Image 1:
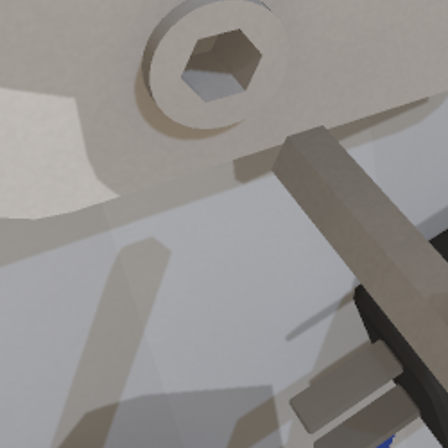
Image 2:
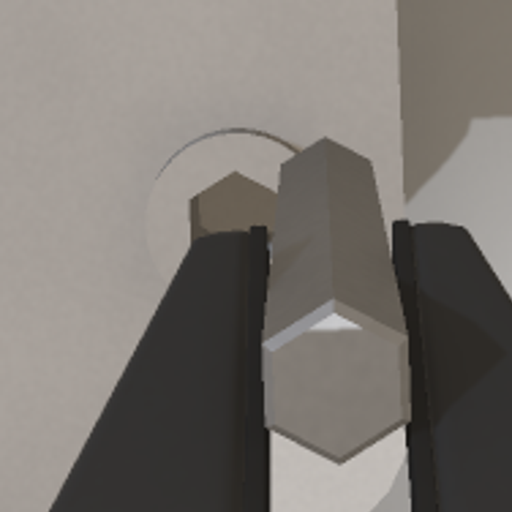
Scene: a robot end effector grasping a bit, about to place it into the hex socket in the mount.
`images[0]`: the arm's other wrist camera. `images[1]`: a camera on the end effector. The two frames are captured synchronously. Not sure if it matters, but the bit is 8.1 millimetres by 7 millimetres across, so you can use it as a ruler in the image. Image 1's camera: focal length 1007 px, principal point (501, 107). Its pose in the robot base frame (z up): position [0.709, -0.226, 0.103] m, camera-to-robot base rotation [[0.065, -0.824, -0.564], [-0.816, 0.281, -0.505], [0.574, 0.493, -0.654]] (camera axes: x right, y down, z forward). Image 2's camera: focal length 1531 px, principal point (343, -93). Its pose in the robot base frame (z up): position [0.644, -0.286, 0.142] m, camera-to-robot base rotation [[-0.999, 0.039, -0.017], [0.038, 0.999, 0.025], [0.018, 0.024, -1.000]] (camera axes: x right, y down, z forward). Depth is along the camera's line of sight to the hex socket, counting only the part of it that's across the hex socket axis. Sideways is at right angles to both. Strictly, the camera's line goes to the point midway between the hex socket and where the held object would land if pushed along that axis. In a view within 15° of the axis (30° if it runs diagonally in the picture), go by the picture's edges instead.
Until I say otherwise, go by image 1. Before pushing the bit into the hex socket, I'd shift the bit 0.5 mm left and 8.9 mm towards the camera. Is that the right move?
Yes. It's already straight, so go ahead.
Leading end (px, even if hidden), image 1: (304, 155)
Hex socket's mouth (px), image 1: (222, 66)
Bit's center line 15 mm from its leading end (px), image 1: (374, 237)
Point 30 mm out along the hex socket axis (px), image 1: (360, 230)
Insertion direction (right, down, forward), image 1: [-0.57, -0.49, 0.65]
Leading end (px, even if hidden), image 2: (326, 187)
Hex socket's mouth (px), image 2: (236, 224)
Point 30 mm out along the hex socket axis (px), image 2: (212, 333)
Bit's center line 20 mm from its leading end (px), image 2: (330, 251)
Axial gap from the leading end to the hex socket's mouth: 8.9 mm
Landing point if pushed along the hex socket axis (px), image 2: (326, 165)
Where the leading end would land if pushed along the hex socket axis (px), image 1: (268, 113)
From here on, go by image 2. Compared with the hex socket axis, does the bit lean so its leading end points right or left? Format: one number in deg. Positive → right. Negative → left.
0
